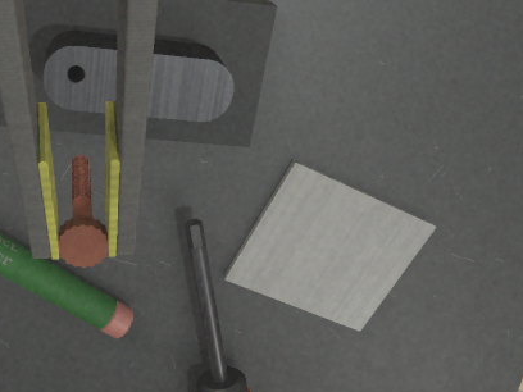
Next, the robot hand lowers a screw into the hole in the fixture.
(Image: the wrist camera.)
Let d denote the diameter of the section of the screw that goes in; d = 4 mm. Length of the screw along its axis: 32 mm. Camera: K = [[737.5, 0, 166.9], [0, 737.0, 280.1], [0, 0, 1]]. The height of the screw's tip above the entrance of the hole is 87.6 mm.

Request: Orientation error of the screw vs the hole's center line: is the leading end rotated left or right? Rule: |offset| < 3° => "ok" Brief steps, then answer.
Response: Leading end at (80, 162)
30 mm back along its center line: (83, 240)
If it were straight, that would be at (83, 225)
The difference has a component of 0.9 px left
At about 5.46 px/mm, that's 0.9 / 5.46 = 0.2 mm
Its tail end leans asin(0.2 / 30) = 0° that way
Answer: ok
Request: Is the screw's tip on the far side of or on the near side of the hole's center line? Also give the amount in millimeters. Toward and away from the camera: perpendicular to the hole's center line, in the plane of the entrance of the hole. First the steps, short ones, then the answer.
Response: Leading end at (80, 162), hole at (76, 74)
Gap along the axis ≈ 87.6 mm
Pushed straight in, it lands at (76, 58)
Its miss has a component of 16.5 px to the near side
Scale that way ≈ 3.14 px/mm
Offset = 16.5 / 3.14 = 5.3 mm
Answer: 5.3 mm to the near side
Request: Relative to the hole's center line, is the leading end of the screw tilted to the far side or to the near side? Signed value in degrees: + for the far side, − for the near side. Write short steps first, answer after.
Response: If it were straight, the screw would be seen about 22° from end-on
It's seen about 28° from end-on
Its tail end leans 28 - 22 = 6° to the far side, so its leading end points to the near side
Answer: -6
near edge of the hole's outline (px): (75, 66)
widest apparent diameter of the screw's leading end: 18 px
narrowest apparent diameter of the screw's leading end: 16 px
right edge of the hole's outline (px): (84, 74)
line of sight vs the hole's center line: 16°
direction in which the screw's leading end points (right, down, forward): [-0.11, -0.60, 0.79]
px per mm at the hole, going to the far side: 3.1
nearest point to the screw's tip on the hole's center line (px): (80, 185)
